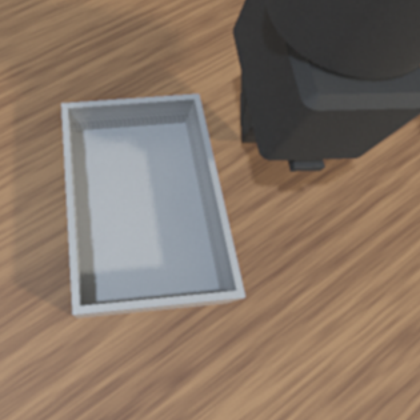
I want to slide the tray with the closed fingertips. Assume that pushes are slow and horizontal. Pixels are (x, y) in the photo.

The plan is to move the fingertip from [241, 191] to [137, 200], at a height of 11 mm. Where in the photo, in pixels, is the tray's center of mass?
[140, 202]

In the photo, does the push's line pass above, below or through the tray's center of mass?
Through it

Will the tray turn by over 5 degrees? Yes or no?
No
